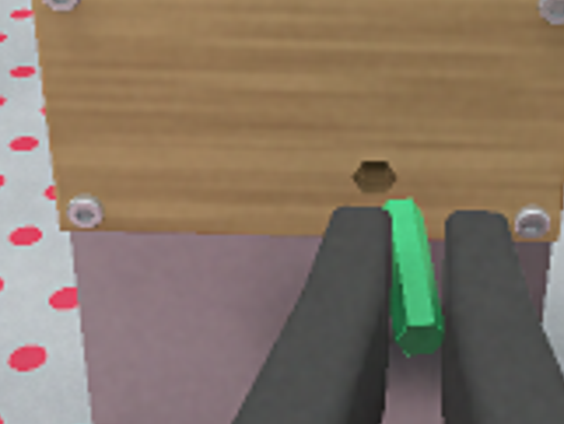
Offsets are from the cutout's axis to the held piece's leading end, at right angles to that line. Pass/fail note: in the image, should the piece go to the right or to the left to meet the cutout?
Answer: To the left
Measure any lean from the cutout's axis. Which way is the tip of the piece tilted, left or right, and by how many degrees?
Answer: Left, 5 degrees
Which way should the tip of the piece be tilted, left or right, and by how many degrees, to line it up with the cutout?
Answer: Right, 5 degrees
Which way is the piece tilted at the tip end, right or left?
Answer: Left
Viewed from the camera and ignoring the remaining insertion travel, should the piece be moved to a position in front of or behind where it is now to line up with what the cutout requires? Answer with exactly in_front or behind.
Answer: behind
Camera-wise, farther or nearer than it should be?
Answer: Nearer
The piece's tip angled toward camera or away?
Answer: toward
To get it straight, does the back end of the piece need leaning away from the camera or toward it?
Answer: Toward the camera
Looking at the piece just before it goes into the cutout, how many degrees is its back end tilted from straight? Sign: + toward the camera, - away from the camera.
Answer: -8°
